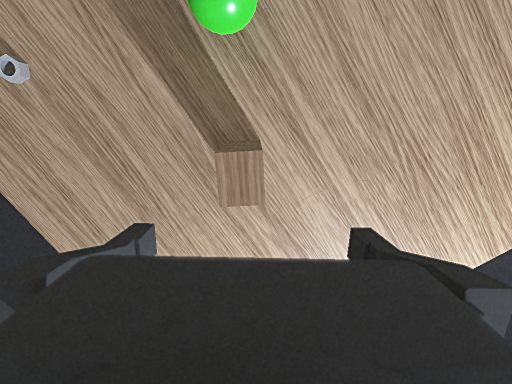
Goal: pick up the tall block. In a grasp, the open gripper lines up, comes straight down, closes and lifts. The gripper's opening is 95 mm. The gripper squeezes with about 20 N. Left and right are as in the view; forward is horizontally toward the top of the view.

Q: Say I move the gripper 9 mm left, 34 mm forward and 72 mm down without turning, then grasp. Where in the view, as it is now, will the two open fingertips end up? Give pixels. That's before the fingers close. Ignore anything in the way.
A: (175, 152) and (305, 155)

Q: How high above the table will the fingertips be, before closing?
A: 61 mm

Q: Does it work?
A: Yes
